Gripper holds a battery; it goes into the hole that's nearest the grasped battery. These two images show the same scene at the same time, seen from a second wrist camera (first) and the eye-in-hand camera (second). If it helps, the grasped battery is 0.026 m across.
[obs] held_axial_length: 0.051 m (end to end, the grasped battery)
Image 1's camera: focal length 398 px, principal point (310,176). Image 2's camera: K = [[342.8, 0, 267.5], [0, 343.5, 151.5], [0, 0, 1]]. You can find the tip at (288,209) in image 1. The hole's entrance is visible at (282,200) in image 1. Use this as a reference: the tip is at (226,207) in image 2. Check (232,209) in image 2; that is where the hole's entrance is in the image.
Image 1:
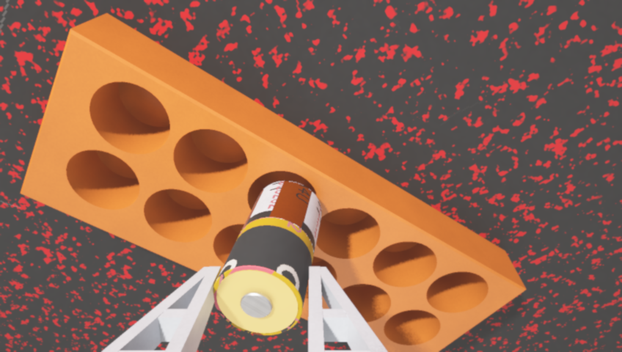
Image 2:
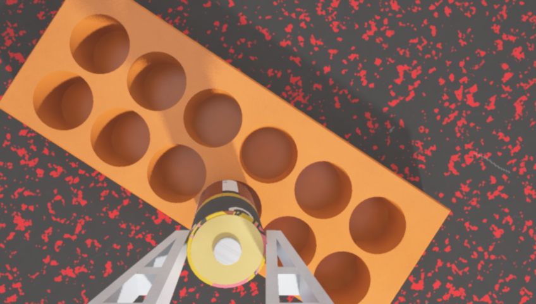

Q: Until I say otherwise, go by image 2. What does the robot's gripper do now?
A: Swing the battery's tail end 6° to the left and 6° toward the top of the picture, pivoting on its tip. Move the battery 2.7 mm to the right and 1.8 mm toward the bottom of the picture. Then slide it straight in.
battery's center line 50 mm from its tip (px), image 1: (256,303)
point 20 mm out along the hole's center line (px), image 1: (277,233)
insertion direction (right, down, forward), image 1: [0.03, -0.54, 0.84]
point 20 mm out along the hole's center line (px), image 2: (228,218)
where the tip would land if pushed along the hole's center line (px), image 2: (226,205)
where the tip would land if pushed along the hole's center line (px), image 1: (289,204)

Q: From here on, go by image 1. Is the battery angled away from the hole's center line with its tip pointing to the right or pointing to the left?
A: right

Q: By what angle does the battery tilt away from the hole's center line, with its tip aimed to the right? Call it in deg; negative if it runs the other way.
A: +7

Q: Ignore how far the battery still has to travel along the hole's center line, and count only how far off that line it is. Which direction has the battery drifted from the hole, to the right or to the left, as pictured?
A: It has drifted to the right.

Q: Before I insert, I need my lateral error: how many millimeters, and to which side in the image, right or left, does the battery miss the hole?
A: 3.0 mm, right
